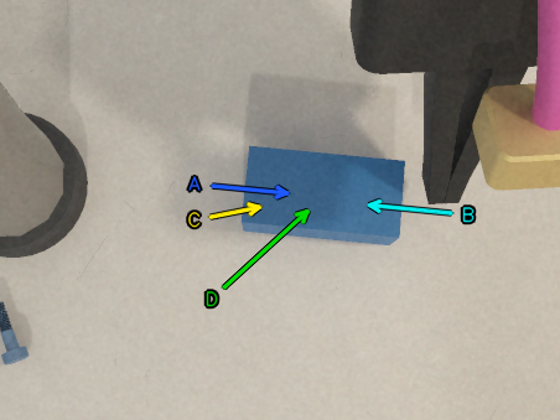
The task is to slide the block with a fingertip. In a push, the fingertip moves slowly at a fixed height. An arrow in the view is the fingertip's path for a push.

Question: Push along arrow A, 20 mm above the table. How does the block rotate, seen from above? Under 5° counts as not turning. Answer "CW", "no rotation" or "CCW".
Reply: no rotation

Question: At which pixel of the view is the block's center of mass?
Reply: (321, 197)
